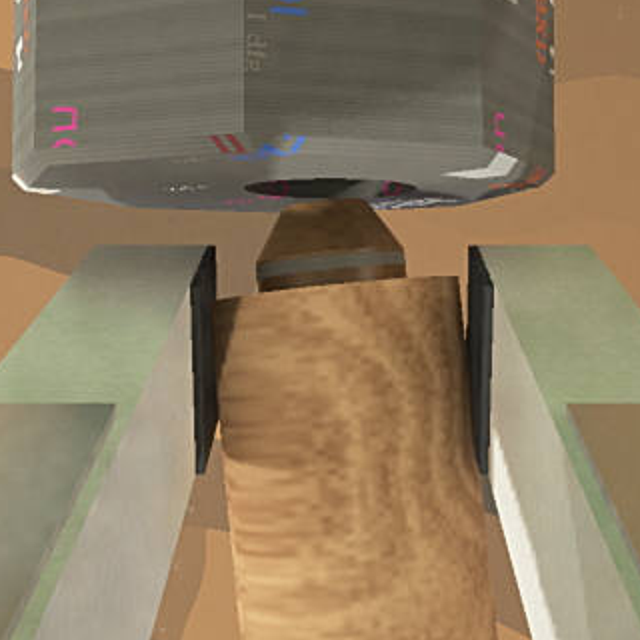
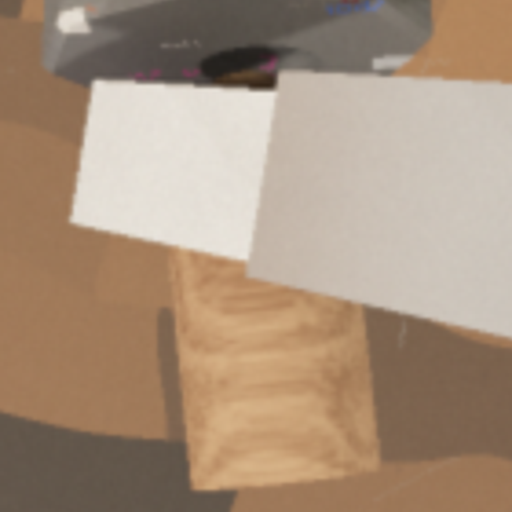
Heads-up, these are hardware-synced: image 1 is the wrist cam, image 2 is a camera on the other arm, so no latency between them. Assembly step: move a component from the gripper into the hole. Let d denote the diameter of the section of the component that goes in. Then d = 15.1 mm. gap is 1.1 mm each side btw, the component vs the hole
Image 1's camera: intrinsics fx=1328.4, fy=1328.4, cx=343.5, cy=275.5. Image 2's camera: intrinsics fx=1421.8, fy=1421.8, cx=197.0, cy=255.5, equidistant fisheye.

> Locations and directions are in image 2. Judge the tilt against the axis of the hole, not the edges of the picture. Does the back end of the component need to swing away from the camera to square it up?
No
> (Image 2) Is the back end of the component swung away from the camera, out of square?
Yes
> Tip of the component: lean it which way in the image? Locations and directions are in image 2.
Right
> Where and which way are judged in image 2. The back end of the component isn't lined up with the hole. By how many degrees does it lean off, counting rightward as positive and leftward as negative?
+4°
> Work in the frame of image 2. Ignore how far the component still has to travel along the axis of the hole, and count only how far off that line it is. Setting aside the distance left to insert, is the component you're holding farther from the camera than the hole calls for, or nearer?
Farther
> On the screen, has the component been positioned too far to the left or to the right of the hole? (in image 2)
It has been positioned too far to the left.
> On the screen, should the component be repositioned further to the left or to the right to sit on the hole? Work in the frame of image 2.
It should be repositioned further to the right.
